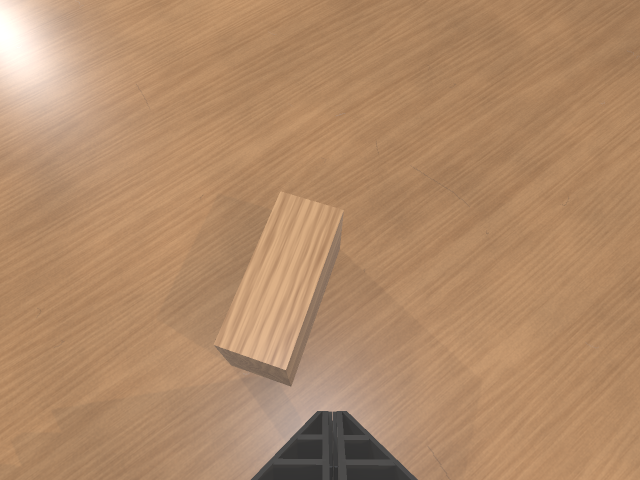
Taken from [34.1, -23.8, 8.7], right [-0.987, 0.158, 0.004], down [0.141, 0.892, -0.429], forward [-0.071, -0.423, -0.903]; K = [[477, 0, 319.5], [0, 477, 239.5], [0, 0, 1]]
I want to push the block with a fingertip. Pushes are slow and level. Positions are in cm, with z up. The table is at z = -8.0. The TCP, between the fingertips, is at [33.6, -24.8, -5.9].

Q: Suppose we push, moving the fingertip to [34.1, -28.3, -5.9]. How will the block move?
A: It slides, and turns clockwise by about 20° (seen from above).
